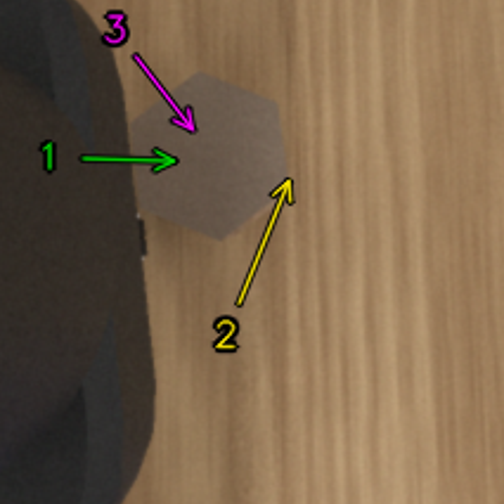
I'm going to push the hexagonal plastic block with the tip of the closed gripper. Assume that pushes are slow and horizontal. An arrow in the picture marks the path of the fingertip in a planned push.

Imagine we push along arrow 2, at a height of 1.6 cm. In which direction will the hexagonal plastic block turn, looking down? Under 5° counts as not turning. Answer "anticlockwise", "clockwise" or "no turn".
anticlockwise
